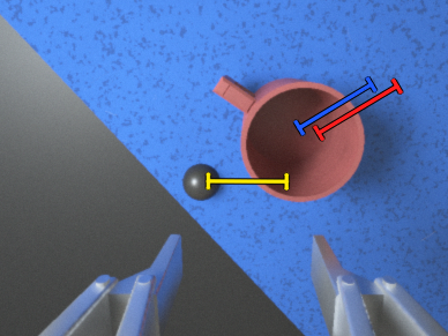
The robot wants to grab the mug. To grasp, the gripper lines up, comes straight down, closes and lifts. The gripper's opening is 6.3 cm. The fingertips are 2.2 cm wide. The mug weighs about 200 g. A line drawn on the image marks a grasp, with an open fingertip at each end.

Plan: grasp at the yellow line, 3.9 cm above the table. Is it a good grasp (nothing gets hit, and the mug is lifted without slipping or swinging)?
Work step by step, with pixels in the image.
Open fingertips: (208, 181) and (286, 181)
Way in: a finger hits the mug at (295, 201).
Answer: No.
